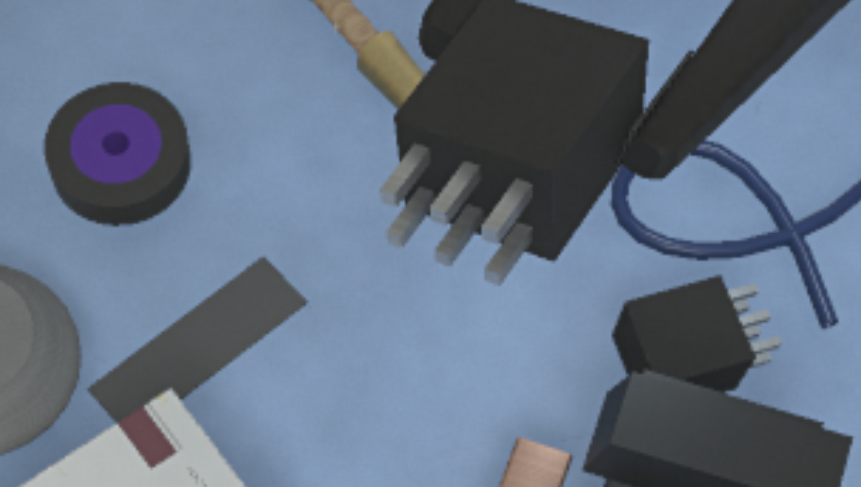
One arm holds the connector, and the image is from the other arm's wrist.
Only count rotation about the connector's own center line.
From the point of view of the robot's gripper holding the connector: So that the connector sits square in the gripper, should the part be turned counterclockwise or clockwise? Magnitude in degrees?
Counterclockwise, 14 degrees
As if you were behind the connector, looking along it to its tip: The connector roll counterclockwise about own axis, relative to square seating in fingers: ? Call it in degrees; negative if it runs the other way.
-14
